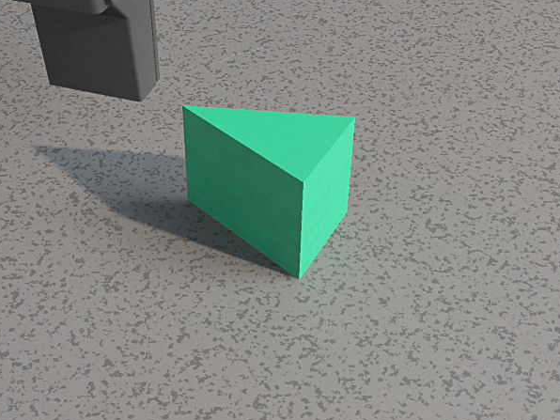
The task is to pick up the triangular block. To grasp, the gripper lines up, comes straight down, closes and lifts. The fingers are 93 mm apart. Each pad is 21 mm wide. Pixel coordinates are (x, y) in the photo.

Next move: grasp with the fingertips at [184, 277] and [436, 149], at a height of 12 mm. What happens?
It's held firmly, and lifts cleanly.
